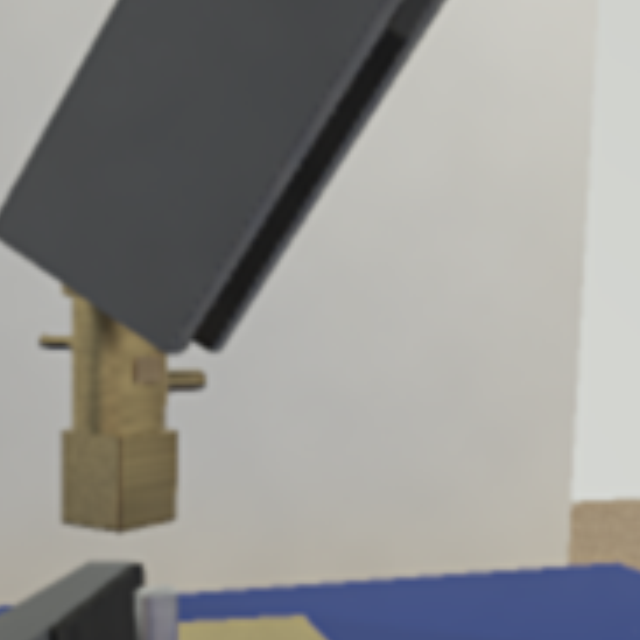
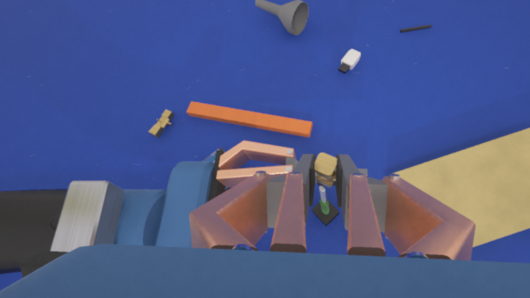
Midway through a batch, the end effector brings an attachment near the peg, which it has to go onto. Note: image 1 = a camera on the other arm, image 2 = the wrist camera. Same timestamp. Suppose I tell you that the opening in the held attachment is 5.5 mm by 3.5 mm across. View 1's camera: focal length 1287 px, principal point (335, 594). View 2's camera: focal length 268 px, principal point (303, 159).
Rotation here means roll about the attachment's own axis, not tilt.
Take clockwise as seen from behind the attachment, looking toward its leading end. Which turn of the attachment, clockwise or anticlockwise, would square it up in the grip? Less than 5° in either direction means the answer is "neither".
anticlockwise
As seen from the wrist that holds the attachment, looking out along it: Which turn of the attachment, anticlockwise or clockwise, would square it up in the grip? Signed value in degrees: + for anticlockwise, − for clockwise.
24
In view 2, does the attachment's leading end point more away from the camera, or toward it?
away
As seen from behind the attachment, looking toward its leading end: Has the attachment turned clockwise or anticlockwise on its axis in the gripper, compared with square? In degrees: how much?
24° clockwise
